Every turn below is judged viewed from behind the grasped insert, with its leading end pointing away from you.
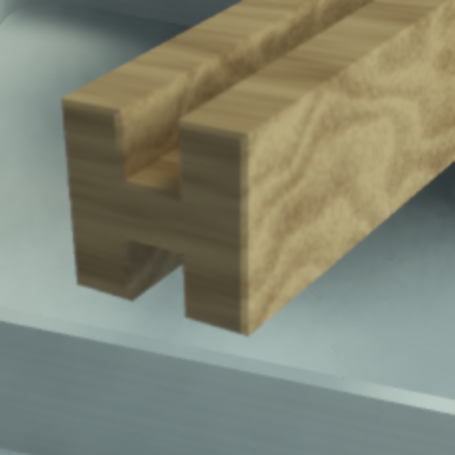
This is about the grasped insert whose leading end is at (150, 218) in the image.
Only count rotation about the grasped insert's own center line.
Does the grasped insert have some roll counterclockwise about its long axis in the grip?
No
